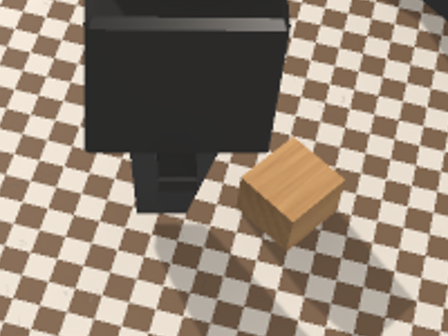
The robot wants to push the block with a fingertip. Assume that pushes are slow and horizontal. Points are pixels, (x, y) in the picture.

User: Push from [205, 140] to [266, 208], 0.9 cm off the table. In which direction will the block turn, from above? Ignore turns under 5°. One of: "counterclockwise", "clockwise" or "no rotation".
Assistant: counterclockwise
